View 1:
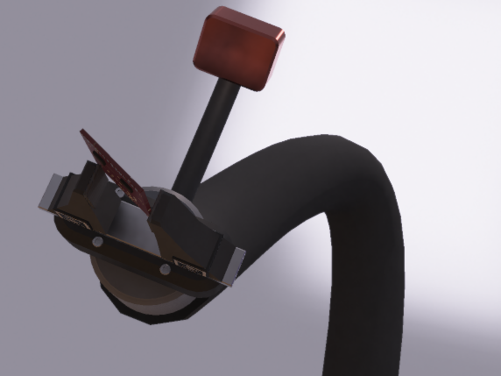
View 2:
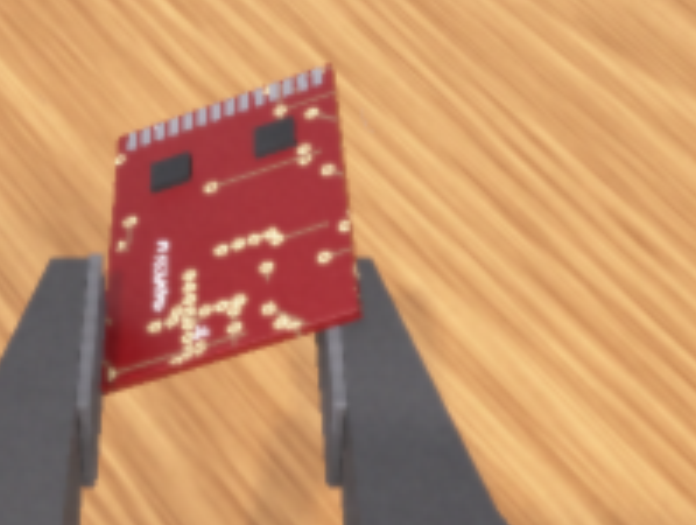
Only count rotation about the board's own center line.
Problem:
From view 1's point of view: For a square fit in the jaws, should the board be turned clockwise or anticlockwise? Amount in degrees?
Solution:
23 deg anticlockwise
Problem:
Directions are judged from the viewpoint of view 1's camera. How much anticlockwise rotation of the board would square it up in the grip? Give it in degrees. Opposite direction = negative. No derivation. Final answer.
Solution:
+23
